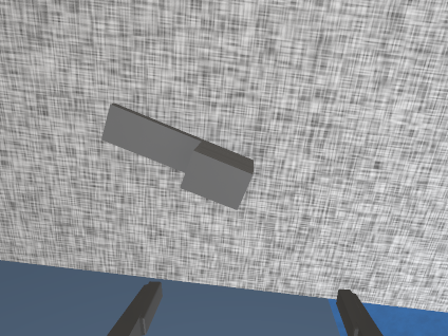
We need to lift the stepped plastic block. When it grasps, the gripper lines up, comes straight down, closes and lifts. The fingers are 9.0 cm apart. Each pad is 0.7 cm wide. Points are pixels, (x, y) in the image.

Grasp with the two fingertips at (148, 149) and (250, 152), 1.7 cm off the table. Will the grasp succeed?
No
